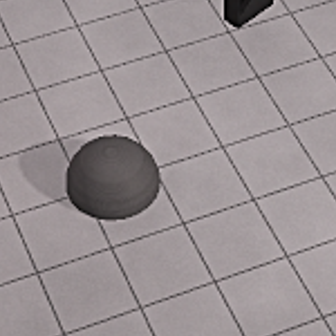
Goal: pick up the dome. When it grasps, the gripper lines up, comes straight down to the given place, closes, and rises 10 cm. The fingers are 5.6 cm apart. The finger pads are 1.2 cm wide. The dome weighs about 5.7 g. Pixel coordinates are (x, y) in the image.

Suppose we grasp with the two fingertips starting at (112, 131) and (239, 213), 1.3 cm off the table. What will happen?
A finger hits the dome on the way in.
